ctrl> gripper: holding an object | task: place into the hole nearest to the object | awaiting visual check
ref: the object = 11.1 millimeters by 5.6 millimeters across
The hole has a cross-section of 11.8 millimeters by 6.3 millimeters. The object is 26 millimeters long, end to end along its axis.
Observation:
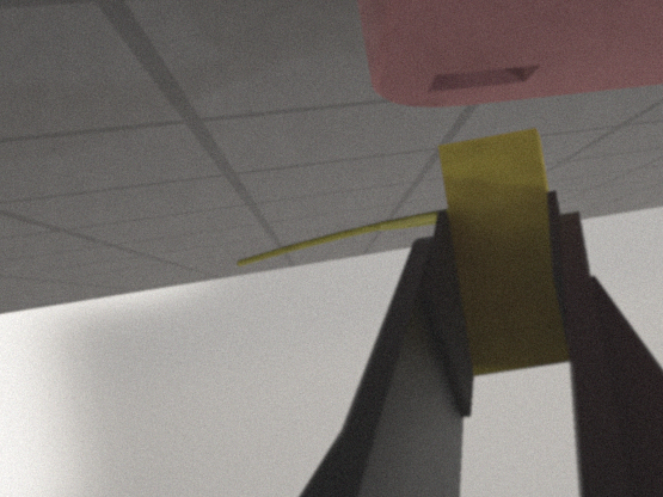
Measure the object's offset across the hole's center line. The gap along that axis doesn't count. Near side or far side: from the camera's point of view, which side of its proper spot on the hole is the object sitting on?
Far side
